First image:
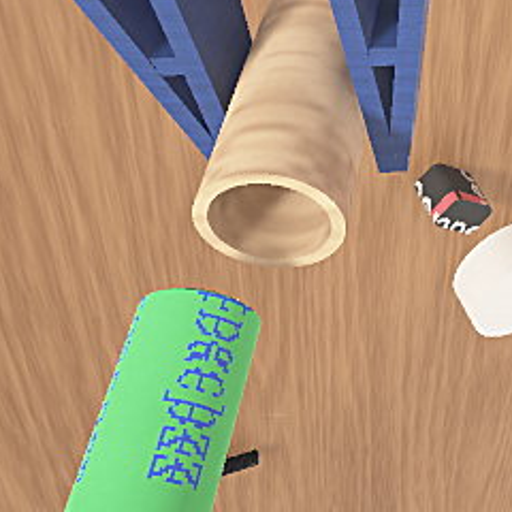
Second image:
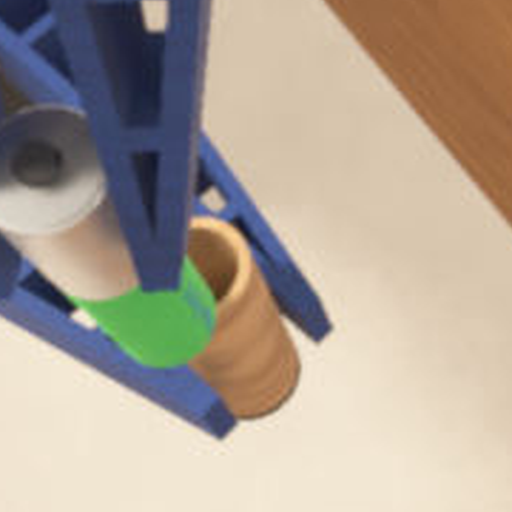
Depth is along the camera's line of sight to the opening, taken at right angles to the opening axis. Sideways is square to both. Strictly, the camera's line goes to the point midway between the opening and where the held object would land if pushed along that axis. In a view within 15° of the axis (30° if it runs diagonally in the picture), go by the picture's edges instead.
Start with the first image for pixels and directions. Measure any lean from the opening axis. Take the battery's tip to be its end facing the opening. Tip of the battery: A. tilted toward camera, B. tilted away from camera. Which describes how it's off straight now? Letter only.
A
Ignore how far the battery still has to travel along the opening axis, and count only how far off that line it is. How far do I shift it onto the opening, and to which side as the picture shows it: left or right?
3.4 mm to the right
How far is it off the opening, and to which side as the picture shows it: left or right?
3.4 mm to the left
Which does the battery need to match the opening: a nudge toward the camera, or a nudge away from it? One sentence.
It needs a nudge toward the camera.
